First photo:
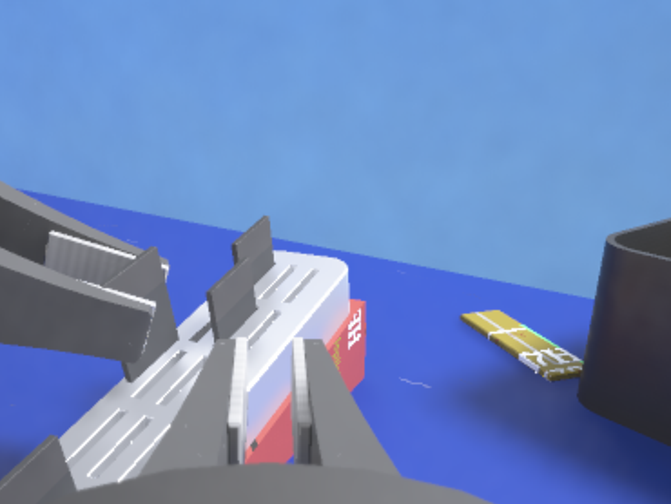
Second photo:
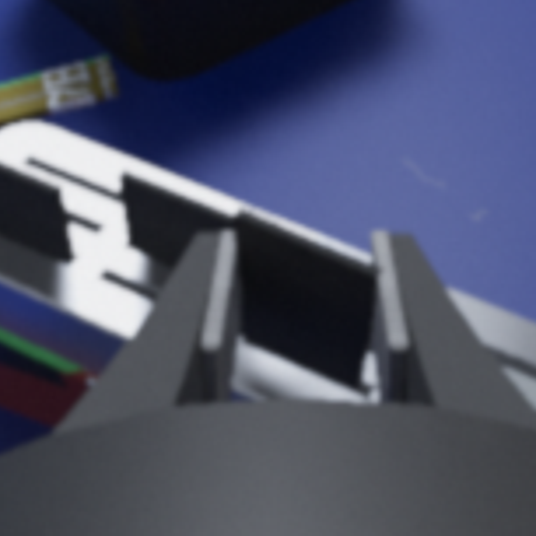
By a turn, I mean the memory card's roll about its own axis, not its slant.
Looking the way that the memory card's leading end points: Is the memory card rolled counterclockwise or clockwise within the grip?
clockwise

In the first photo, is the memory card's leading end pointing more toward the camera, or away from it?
away

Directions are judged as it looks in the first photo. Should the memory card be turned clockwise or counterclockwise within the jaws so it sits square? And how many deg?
counterclockwise, 28°

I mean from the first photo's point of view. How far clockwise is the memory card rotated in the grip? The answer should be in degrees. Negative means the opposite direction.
28

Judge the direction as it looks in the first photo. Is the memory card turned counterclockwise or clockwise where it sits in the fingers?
clockwise
